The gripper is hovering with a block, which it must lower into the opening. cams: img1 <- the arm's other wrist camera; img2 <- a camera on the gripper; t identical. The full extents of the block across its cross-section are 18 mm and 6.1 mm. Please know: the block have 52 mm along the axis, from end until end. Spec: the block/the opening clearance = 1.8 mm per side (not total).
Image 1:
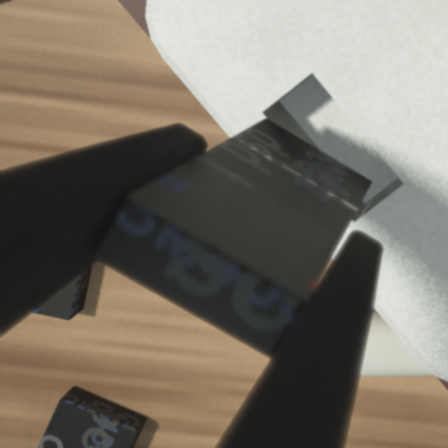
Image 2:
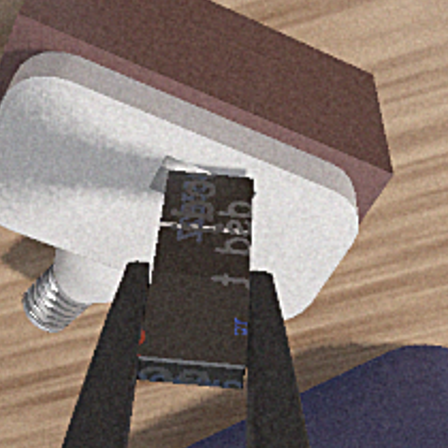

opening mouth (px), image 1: (333, 148)
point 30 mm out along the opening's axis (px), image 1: (282, 205)
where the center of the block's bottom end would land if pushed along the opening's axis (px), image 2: (210, 177)
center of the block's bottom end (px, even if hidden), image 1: (309, 166)
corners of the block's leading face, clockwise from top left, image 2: (170, 170), (251, 178), (249, 197), (169, 189)
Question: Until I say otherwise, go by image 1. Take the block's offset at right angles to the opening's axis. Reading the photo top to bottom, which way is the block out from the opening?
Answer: Toward the bottom
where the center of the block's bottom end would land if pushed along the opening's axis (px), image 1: (312, 162)
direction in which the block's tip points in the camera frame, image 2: [0.02, -0.62, 0.78]
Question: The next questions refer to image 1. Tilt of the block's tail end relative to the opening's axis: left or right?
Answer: right
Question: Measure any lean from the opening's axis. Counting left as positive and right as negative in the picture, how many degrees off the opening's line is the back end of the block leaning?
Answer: -2°
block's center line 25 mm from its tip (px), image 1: (269, 207)
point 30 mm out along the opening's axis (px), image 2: (193, 280)
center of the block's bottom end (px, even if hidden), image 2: (210, 183)
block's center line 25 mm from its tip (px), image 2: (202, 264)
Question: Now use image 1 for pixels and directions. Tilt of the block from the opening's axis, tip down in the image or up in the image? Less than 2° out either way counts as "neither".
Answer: down
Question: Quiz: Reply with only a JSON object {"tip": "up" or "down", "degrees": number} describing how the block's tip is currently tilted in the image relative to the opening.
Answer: {"tip": "down", "degrees": 3}
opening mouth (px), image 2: (203, 190)
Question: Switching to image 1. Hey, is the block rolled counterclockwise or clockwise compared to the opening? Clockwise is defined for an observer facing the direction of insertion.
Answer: counterclockwise
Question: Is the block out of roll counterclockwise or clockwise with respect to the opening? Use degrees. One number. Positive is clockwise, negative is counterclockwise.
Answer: -20
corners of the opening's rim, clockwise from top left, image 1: (261, 112), (312, 72), (403, 183), (354, 222)
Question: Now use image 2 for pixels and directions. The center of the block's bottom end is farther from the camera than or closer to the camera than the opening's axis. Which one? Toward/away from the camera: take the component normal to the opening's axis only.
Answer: closer
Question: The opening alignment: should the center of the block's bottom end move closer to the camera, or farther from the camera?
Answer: farther
